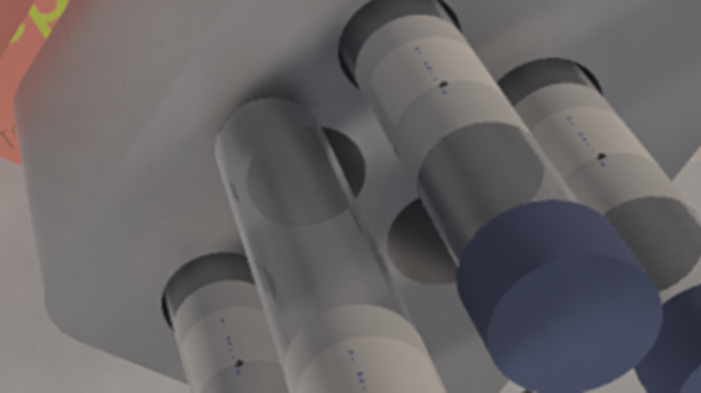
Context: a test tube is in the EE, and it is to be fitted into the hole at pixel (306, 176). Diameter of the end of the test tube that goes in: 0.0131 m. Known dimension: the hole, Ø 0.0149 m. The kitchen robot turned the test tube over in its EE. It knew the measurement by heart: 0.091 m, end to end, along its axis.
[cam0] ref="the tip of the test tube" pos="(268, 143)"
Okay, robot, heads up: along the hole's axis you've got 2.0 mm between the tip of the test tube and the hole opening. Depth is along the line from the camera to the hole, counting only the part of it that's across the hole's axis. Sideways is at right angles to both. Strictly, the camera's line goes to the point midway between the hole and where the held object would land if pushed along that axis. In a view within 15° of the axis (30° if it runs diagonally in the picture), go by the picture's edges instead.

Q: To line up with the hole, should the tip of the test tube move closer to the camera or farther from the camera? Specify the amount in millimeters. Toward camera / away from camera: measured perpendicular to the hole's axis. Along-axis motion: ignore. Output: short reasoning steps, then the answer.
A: Tip at (268, 143), hole at (306, 176)
Gap along the axis ≈ 2.0 mm
Pushed straight in, it lands at (264, 134)
Its miss has a component of 54.9 px closer to the camera
Scale that way ≈ 6.72 px/mm
Offset = 54.9 / 6.72 = 8.2 mm
So: farther, 8.2 mm
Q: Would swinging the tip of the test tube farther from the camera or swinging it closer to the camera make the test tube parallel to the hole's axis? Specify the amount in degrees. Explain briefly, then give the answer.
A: If it were straight, the test tube would be seen about 36° from end-on
It's seen about 29° from end-on
Its tail end leans 36 - 29 = 7° closer to the camera, so its tip points farther from the camera
So: closer, 7°
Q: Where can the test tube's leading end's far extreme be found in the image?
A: (285, 183)
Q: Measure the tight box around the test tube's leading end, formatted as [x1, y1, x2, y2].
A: [219, 99, 317, 186]
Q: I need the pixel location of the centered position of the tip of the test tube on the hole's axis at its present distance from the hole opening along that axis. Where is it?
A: (310, 186)
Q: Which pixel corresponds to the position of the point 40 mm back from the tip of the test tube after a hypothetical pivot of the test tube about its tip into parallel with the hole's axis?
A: (365, 373)
